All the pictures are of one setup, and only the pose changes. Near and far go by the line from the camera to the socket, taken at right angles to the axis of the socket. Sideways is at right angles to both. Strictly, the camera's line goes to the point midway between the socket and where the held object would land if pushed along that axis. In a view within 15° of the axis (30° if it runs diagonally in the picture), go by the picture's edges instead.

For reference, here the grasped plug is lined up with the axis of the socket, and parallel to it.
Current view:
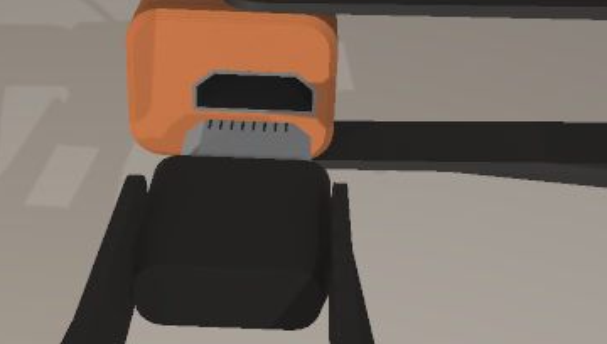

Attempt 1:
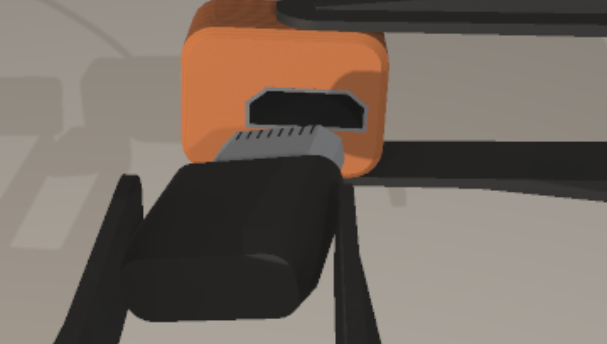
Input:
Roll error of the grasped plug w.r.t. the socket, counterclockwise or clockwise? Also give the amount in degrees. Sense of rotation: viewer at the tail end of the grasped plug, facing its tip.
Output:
counterclockwise, 12°
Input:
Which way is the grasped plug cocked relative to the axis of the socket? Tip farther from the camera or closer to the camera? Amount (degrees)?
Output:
0°
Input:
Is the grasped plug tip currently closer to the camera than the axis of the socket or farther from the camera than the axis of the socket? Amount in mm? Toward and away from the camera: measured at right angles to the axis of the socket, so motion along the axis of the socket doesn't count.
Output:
closer, 2.1 mm
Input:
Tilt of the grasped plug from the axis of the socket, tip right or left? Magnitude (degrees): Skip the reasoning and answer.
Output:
right, 11°
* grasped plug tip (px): (281, 145)
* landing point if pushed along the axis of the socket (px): (284, 98)

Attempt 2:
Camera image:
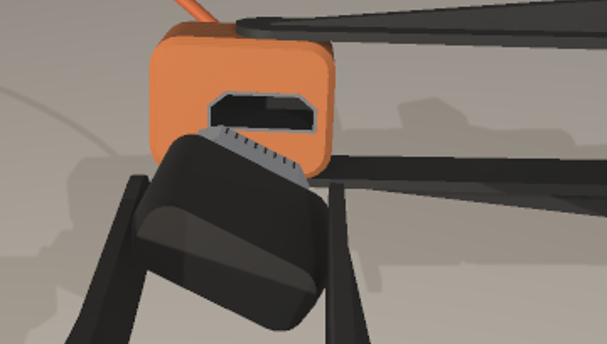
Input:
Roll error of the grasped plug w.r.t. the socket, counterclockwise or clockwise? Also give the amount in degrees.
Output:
clockwise, 25°
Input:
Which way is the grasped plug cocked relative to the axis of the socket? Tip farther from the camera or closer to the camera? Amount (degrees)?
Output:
closer, 1°
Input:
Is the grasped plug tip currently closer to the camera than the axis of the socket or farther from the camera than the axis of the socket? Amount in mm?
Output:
closer, 2.4 mm
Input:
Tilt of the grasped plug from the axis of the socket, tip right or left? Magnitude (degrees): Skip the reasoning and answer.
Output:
right, 1°
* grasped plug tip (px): (252, 160)
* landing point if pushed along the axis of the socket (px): (263, 101)

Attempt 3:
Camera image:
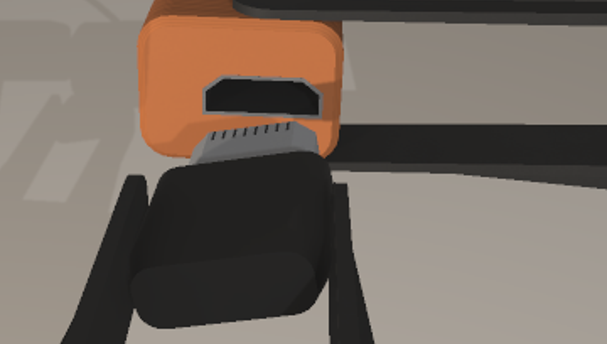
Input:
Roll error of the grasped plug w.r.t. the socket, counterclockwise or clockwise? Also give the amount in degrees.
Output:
counterclockwise, 12°
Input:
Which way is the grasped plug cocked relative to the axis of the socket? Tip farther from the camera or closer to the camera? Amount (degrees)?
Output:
farther, 3°
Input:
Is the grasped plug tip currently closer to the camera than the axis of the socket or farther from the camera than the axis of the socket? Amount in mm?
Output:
closer, 2.0 mm
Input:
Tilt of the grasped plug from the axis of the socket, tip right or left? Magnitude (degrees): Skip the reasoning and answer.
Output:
right, 2°
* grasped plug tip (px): (255, 143)
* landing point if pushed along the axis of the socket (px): (261, 87)

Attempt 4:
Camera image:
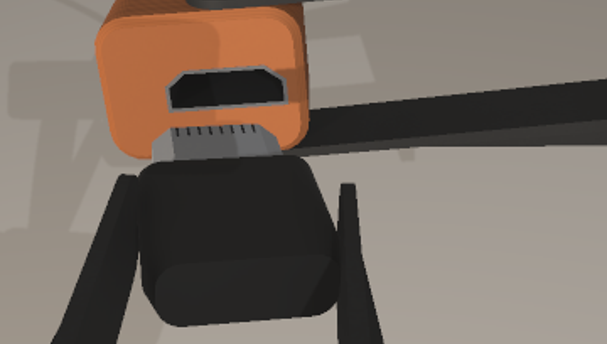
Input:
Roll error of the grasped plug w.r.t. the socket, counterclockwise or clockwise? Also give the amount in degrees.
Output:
clockwise, 7°
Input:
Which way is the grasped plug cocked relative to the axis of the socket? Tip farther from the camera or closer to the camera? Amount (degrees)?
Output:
farther, 4°
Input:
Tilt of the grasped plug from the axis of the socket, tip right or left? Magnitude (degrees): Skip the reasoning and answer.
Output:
left, 11°
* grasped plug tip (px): (214, 142)
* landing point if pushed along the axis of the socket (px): (225, 88)

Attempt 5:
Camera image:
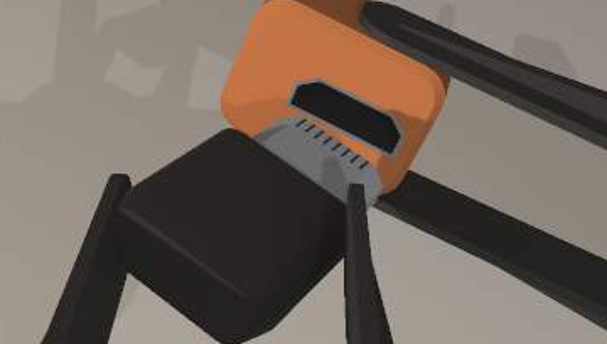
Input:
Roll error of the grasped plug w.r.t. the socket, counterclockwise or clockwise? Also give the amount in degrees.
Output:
0°
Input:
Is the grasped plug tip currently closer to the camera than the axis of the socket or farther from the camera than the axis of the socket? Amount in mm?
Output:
closer, 3.2 mm
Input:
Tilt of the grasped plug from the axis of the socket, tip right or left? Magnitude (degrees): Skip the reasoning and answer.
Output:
right, 15°
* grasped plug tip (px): (330, 154)
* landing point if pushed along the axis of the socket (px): (355, 102)

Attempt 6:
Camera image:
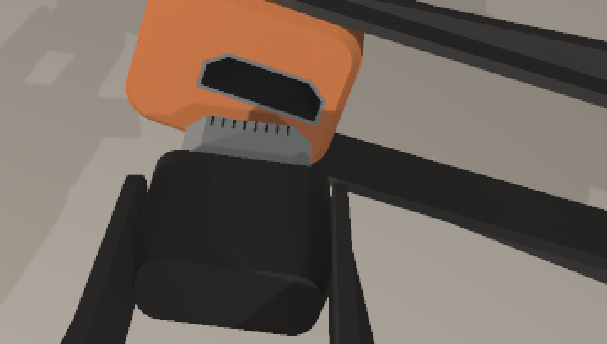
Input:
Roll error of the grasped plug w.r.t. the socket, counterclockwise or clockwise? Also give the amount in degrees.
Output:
counterclockwise, 10°
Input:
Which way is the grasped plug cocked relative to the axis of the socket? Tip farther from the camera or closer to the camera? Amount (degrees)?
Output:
farther, 3°
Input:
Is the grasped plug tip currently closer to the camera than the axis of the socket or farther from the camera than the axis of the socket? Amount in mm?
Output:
farther, 4.1 mm
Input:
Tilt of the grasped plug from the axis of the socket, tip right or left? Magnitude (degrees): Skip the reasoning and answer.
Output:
left, 4°
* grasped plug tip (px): (248, 137)
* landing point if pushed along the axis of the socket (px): (258, 104)

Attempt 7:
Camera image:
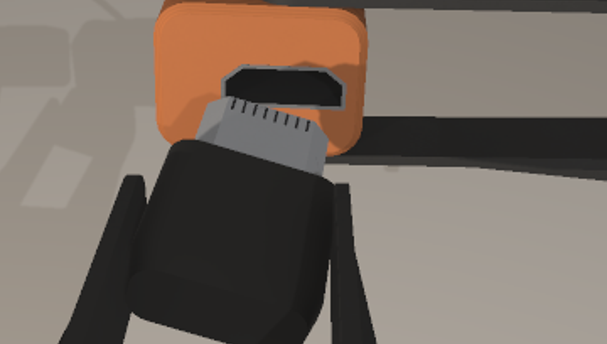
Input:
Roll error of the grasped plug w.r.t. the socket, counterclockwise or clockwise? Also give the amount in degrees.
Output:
clockwise, 14°
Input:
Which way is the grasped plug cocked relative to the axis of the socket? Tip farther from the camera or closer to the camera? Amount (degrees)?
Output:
closer, 8°
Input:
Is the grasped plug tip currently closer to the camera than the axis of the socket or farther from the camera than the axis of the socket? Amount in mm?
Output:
closer, 1.2 mm
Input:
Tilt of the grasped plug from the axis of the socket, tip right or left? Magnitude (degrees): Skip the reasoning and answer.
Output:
right, 6°
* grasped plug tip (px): (267, 123)
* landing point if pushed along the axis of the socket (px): (272, 80)
